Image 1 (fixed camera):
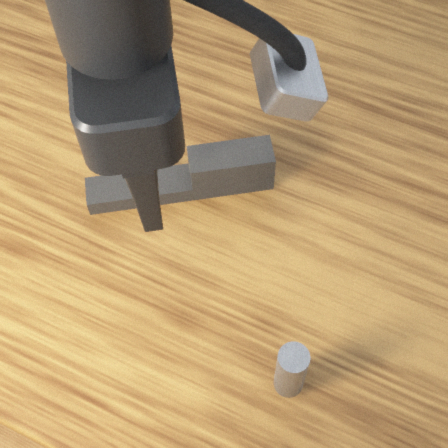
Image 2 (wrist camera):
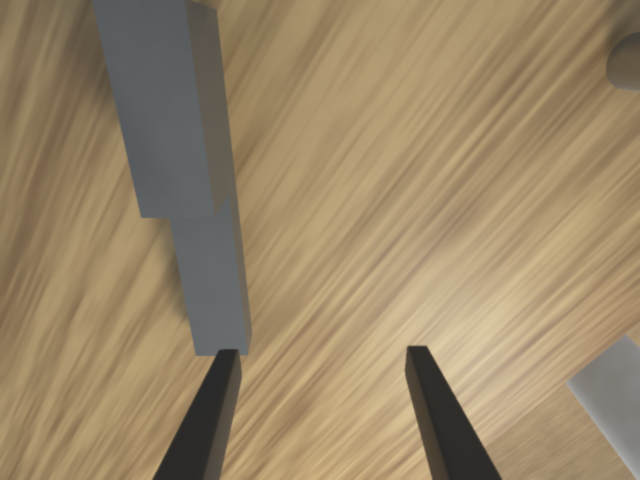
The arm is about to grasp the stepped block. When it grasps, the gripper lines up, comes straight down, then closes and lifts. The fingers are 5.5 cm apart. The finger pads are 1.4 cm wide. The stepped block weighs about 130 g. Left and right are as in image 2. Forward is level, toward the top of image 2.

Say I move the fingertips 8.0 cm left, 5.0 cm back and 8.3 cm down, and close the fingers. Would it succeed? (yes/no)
no

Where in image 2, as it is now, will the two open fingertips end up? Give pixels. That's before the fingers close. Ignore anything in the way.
(133, 327) and (229, 325)

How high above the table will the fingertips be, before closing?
0.4 cm

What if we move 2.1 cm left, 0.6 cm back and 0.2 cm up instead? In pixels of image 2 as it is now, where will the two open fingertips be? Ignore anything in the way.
(178, 380) and (342, 377)

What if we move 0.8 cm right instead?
(265, 361) and (430, 358)
